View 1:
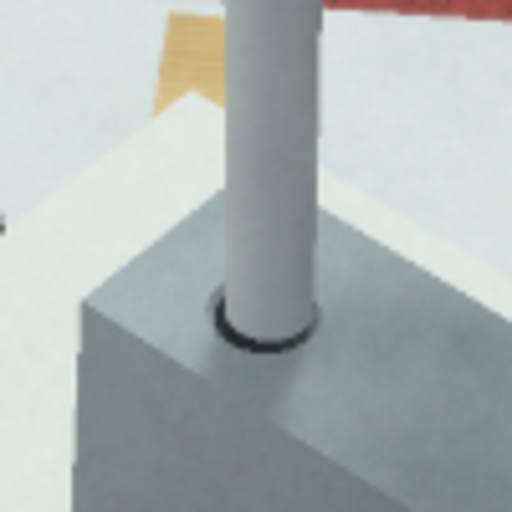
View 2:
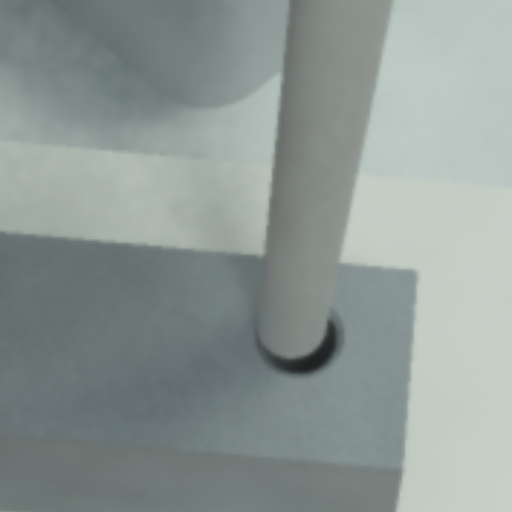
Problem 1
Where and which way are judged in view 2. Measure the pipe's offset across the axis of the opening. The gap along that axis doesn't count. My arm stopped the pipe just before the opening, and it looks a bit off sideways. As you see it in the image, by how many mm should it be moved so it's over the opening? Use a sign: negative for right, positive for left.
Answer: -1.4 mm

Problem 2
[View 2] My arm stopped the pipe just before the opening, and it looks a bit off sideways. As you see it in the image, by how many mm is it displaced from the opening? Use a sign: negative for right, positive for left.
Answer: +1.4 mm

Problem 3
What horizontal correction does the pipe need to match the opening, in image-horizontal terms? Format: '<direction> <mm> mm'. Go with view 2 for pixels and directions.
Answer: right 1.4 mm

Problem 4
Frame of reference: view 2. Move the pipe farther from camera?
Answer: No

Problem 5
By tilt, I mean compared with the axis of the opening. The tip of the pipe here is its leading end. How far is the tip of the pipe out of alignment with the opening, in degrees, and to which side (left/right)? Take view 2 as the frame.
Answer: 4 degrees, left

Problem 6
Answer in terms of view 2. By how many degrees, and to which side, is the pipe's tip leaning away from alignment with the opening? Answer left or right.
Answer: 4 degrees, left
